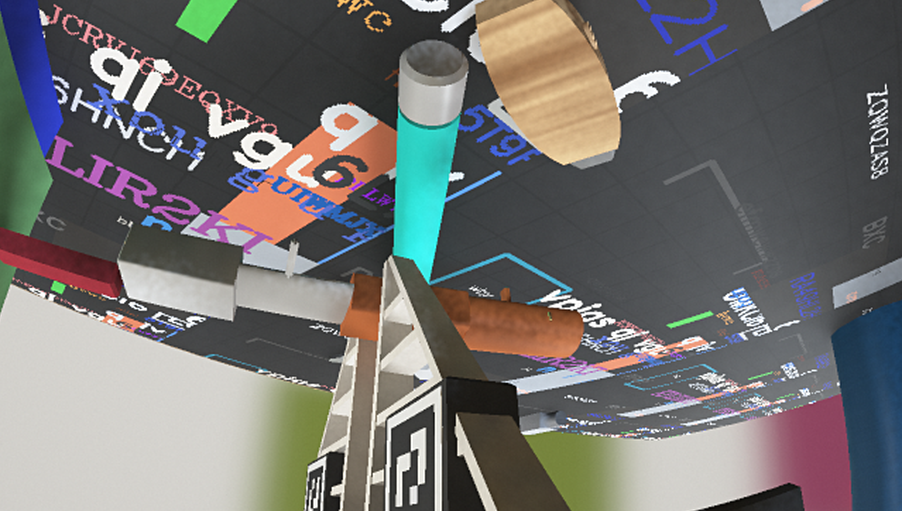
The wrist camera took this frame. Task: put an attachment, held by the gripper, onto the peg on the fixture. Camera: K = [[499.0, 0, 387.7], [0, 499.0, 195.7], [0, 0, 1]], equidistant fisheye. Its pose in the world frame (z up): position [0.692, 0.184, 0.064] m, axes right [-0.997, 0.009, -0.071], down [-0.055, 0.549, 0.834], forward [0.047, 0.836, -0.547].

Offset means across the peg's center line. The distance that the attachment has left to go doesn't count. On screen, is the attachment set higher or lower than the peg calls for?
higher

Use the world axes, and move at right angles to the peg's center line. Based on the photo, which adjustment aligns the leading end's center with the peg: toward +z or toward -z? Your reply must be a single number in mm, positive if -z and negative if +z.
-3.8

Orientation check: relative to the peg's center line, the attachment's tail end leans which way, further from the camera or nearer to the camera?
Nearer

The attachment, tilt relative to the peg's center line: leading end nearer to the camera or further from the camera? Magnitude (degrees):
5 degrees further

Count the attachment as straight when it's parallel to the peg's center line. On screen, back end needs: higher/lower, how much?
Lower, 2°

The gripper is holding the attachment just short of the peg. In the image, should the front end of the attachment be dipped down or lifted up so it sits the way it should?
up

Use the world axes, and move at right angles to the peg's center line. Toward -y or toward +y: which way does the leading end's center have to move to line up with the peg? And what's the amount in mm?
1.4 mm +y

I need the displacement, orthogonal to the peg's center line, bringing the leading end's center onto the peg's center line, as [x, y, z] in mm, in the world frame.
[0.6, 1.4, 3.8]

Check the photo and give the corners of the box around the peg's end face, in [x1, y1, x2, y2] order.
[114, 268, 123, 295]

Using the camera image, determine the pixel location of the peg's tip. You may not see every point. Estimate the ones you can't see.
(119,282)

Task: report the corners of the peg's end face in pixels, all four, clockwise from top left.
(118,268), (123,281), (119,295), (114,282)

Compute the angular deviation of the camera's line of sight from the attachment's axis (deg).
72

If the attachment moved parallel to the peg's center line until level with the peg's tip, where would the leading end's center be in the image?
(124,259)

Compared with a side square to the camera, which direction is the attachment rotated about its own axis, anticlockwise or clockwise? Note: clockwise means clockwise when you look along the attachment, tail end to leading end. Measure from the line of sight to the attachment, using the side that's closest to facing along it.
Clockwise

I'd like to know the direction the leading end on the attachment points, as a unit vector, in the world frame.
[0.97, -0.26, 0.00]

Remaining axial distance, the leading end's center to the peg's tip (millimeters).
1.0 mm

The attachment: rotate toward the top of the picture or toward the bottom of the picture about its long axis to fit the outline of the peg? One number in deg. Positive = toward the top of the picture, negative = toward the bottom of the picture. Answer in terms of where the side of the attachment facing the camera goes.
-11

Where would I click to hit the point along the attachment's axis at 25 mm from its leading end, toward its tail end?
(266,290)

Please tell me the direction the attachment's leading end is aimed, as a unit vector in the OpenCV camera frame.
[-0.97, -0.19, -0.17]

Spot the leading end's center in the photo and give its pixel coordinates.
(129,261)

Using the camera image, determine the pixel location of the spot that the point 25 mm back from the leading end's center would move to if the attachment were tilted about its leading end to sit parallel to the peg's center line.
(265,295)

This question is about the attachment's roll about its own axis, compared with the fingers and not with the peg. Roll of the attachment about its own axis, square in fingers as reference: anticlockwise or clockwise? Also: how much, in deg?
4 degrees clockwise

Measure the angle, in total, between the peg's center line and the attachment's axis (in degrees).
6
